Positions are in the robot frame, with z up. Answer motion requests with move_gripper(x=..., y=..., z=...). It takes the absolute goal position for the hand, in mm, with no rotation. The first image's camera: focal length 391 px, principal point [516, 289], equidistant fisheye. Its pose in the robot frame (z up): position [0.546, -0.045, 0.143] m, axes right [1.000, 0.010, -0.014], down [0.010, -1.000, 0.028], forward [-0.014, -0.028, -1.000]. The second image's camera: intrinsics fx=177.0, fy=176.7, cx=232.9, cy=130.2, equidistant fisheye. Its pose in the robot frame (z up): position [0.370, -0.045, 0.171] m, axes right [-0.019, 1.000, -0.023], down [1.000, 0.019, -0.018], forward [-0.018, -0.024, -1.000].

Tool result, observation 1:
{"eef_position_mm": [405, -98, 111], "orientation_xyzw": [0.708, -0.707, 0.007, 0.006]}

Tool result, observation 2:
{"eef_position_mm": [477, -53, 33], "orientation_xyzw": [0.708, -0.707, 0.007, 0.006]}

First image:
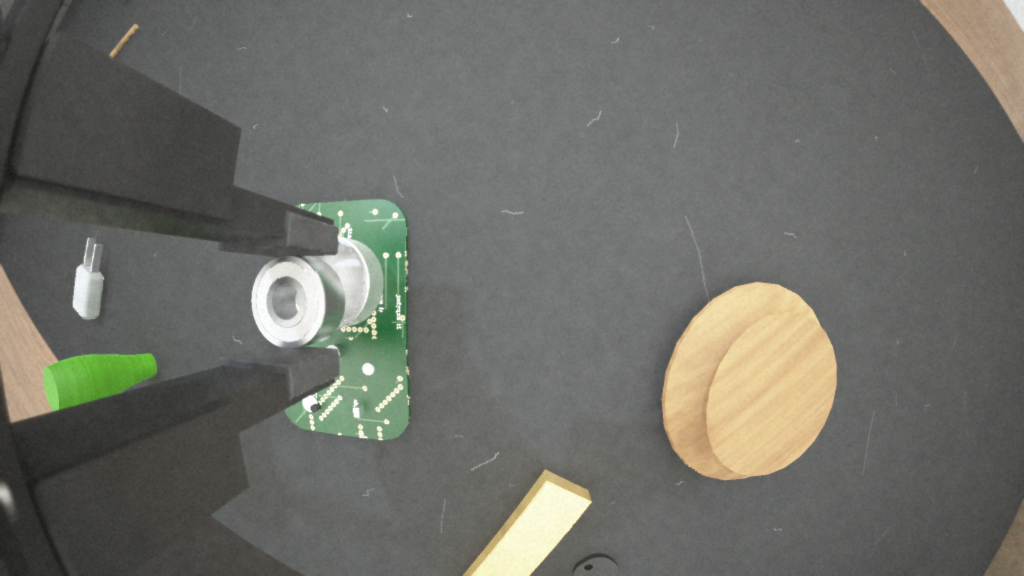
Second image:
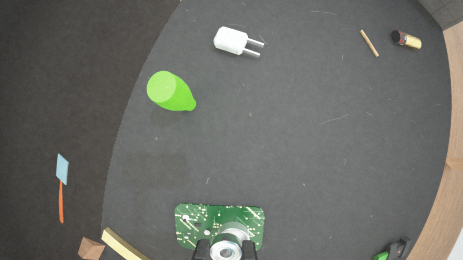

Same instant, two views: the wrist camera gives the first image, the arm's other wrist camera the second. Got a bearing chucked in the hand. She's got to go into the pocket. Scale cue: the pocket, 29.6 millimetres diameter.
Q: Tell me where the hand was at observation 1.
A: [405, -98, 111]

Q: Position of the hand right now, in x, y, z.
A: [477, -53, 33]
